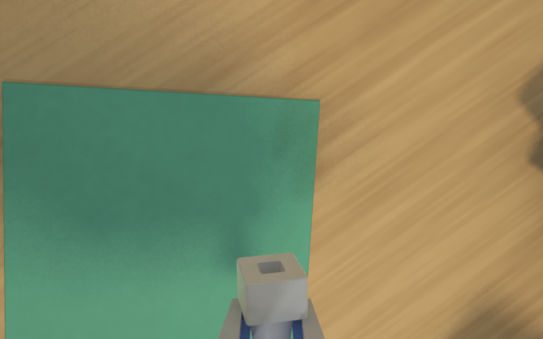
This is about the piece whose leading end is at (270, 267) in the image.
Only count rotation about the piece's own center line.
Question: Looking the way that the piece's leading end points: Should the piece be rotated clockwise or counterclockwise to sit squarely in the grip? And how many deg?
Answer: counterclockwise, 12.4°
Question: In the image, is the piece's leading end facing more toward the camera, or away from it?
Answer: toward
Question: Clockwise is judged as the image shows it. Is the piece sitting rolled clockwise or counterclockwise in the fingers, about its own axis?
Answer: counterclockwise
